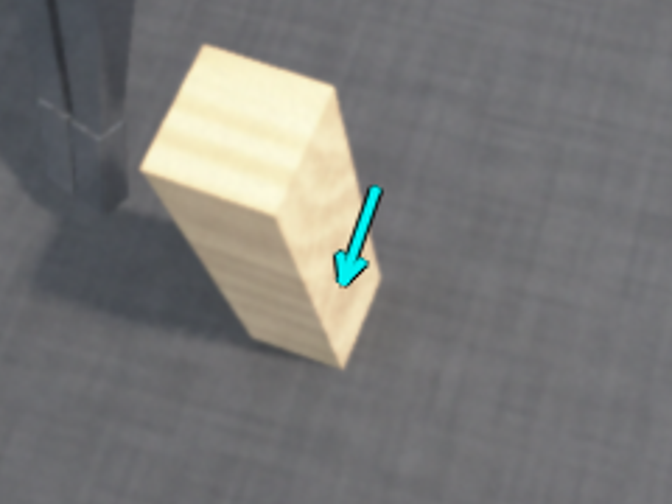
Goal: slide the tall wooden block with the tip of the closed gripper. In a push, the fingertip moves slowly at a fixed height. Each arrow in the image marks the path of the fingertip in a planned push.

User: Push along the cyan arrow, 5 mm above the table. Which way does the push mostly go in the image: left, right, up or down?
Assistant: down

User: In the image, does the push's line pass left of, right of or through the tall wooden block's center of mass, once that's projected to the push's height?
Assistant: Right of it

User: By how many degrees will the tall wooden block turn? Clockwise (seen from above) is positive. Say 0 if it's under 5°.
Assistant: 14
